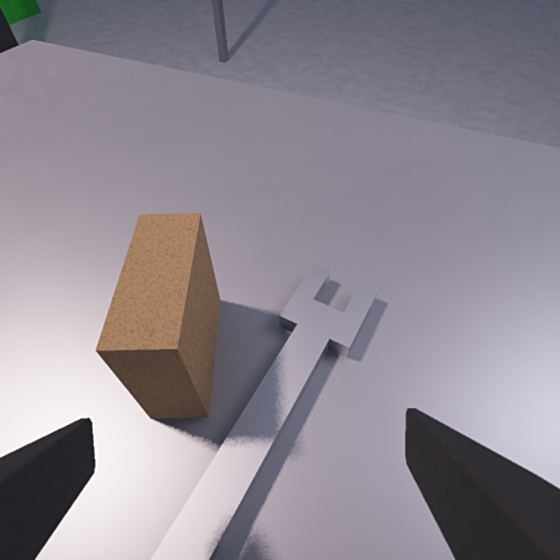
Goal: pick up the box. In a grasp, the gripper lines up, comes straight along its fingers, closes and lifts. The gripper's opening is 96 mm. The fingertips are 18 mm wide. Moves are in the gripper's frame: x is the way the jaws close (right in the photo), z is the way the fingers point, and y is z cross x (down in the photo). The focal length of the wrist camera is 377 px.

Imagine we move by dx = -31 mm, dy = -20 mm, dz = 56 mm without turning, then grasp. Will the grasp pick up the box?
Yes

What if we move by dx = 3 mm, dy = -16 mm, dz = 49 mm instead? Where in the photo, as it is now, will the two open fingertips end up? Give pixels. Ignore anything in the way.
(153, 348) and (375, 342)

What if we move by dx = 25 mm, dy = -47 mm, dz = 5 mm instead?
(173, 287) and (482, 279)

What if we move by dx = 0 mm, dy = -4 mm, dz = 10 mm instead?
(107, 416) and (395, 408)

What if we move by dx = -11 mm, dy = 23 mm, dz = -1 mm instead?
(62, 515) and (370, 506)

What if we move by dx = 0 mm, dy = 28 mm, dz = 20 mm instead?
(126, 486) and (386, 479)

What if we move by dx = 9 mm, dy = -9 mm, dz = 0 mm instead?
(120, 415) and (433, 406)

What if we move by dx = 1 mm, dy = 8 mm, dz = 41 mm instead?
(146, 410) and (375, 404)

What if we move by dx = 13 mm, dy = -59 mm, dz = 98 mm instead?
(196, 246) and (370, 242)
